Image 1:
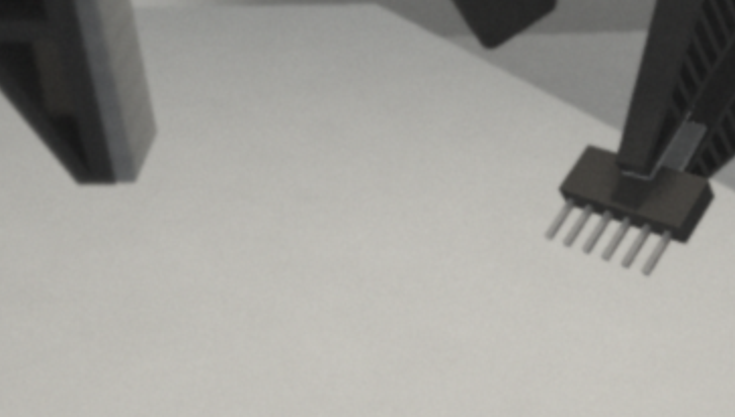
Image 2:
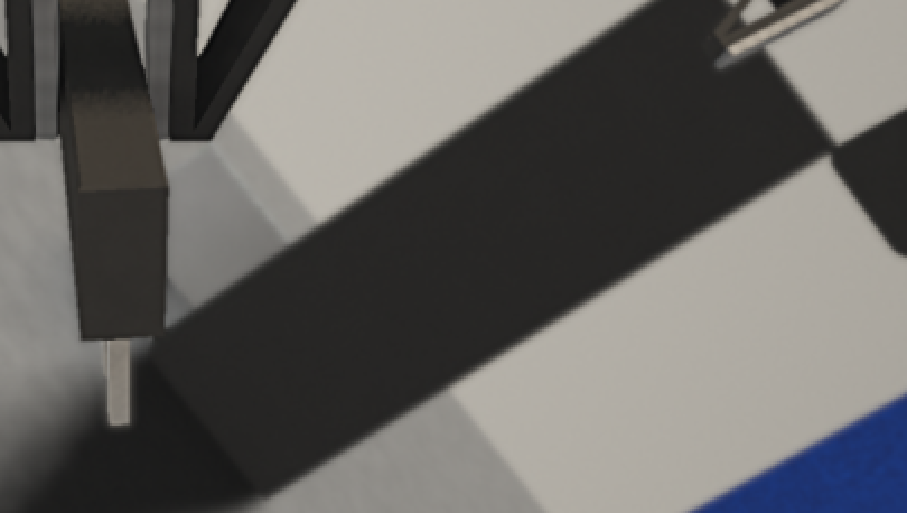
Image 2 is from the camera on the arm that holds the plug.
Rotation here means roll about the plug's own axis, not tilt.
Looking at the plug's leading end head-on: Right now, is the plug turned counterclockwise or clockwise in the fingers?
Clockwise
